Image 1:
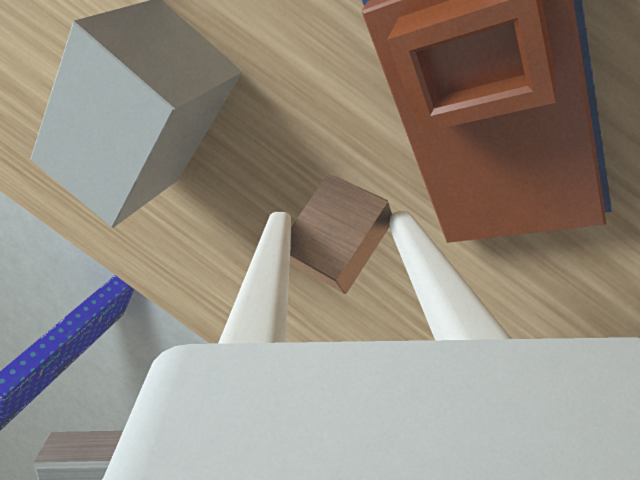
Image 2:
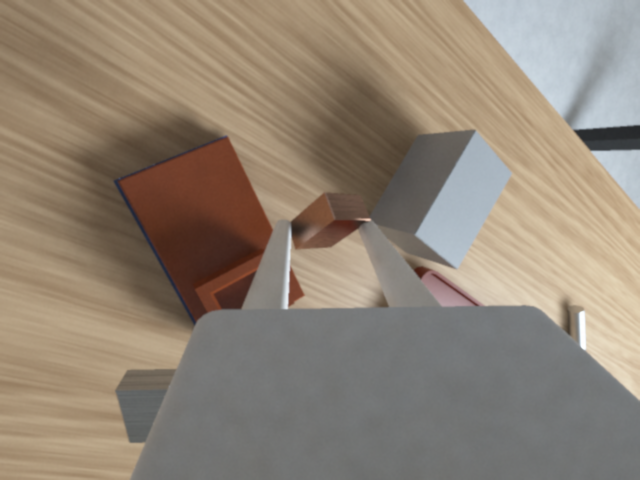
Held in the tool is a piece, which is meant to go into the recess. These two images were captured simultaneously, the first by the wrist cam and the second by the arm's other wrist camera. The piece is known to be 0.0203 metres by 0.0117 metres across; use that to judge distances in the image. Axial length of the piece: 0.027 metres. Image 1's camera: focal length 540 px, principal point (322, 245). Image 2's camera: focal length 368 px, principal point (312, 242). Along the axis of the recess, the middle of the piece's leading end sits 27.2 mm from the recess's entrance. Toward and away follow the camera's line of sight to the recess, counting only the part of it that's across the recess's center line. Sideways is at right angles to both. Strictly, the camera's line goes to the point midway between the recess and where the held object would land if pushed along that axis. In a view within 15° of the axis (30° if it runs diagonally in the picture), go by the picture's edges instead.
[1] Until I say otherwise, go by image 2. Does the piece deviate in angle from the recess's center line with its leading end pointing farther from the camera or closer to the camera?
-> Closer
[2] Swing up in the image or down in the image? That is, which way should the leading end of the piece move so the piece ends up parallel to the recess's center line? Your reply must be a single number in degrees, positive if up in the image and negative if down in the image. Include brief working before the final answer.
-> Leading end at (309, 236)
20 mm back along its center line: (337, 214)
If it were straight, that would be at (327, 237)
The difference has a component of 26.8 px up in the image
At about 2.52 px/mm, that's 26.8 / 2.52 = 10.6 mm
Its tail end leans asin(10.6 / 20) = 32° that way, so its leading end points down in the image
Answer: 32
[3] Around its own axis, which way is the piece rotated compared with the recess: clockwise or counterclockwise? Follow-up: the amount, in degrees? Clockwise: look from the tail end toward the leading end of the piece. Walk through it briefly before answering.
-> Across its leading end, its midline runs from (305, 225) to (312, 248)
Matched to the recess, that would run from (302, 226) to (316, 247)
So it's rolled about 21° clockwise
Answer: Clockwise, 21°
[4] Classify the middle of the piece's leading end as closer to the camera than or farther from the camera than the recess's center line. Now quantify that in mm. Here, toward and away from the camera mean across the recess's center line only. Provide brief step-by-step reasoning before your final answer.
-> Image 2: leading end at (309, 236), recess at (247, 296)
Image 1: leading end at (362, 195), recess at (470, 70)
Let g be the gap along the axis, d the offset away from image 2's camera, and s the offset downward in image 2
s ≈ -35.5 mm
In image 2 it looks 3.3 mm out along the axis: 0.27 g + 0.9 d + 0.35 s = 3.3
In image 1 it looks 38.8 mm out along the axis: 0.42 g - 0.31 d - 0.85 s = 38.8
Solving: g = 27.4 mm, d = 9.3 mm
Answer: Farther, 9.3 mm
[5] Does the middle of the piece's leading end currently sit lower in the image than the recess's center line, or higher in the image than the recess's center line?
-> Higher
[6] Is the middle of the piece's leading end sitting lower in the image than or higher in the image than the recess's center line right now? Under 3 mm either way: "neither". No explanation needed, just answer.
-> Higher
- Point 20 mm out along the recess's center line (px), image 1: (461, 105)
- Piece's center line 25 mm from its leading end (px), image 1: (314, 266)
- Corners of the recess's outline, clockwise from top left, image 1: (414, 54), (513, 24), (527, 88), (433, 110)
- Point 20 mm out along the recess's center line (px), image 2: (256, 304)
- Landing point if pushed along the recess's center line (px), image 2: (289, 235)
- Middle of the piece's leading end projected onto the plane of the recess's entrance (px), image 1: (383, 145)
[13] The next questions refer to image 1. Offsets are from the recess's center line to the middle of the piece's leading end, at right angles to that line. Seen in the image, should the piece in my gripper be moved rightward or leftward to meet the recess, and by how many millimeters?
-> Rightward, 17.0 mm
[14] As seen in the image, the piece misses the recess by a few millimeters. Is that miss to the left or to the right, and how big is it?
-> To the left, 17.0 mm
